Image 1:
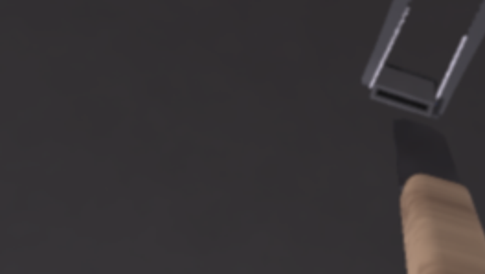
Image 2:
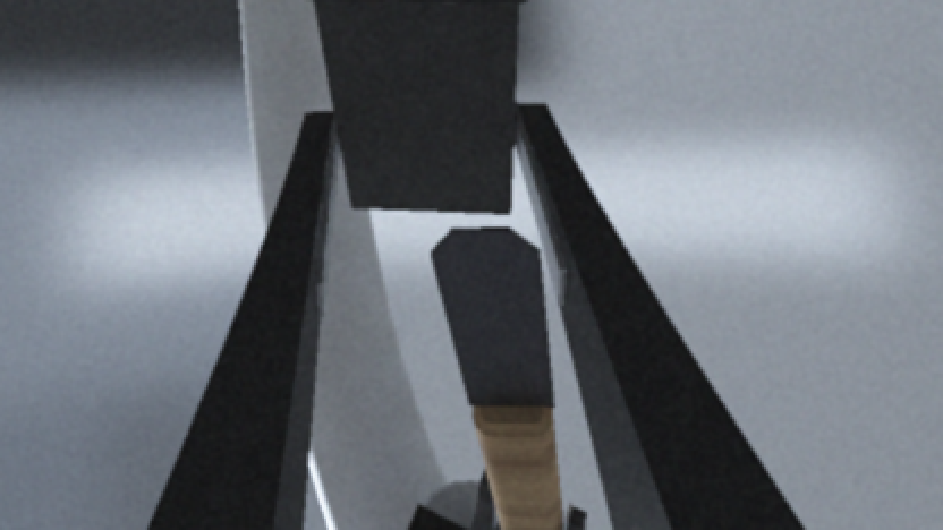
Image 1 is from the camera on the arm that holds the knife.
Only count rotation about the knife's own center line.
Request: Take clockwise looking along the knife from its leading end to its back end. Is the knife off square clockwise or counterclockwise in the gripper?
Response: Counterclockwise
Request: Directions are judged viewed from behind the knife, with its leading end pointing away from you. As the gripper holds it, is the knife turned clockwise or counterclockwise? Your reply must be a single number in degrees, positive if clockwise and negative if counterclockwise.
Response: 21
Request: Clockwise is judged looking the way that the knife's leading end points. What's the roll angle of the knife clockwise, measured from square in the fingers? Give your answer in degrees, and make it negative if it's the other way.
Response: 21
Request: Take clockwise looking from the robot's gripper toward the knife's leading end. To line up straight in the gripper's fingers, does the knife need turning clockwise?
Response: No
